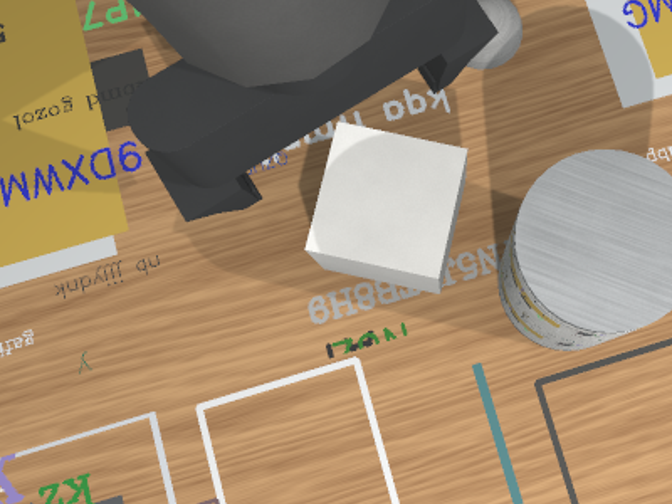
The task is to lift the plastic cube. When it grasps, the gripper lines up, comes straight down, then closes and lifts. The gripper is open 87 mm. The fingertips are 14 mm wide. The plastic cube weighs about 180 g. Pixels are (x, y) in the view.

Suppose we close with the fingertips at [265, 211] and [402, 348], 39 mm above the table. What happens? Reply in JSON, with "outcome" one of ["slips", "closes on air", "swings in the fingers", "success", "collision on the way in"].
{"outcome": "slips"}
